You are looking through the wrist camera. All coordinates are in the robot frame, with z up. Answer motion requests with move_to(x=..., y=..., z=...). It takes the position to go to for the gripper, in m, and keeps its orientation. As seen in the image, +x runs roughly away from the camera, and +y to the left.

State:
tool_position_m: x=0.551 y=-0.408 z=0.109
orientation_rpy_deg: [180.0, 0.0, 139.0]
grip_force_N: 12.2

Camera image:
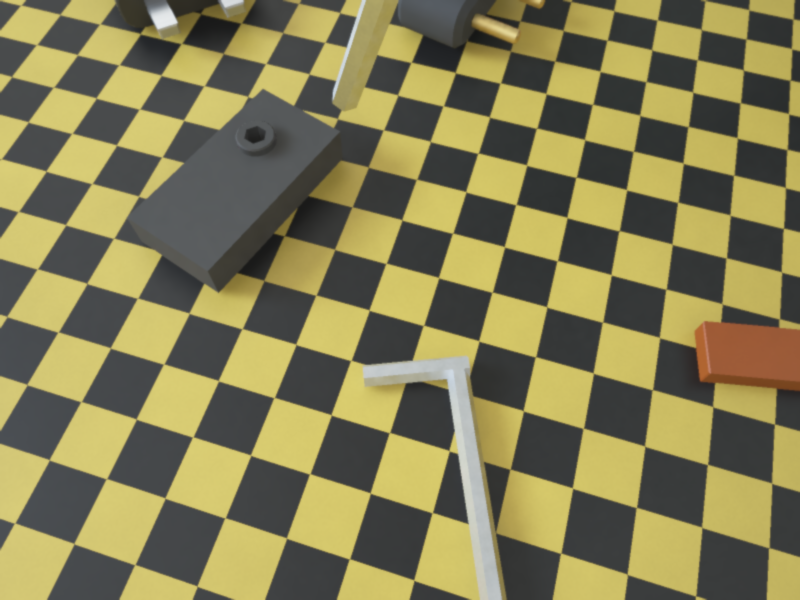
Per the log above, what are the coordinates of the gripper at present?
x=0.551 y=-0.408 z=0.109
